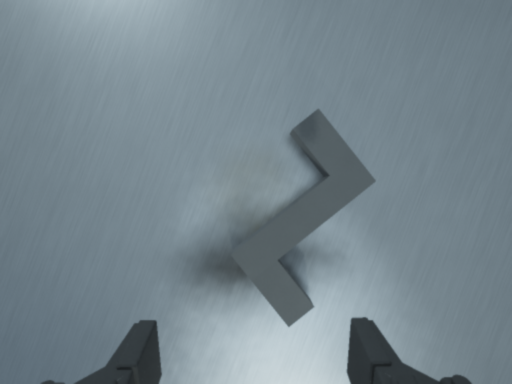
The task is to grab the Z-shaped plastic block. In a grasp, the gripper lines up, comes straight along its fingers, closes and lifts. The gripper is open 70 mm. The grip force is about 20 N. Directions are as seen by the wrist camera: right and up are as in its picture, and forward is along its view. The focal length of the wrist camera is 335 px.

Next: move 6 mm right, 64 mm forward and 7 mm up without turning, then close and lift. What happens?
It's held firmly, and lifts cleanly.

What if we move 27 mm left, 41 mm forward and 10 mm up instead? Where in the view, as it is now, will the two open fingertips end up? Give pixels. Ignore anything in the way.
(128, 289) and (270, 288)
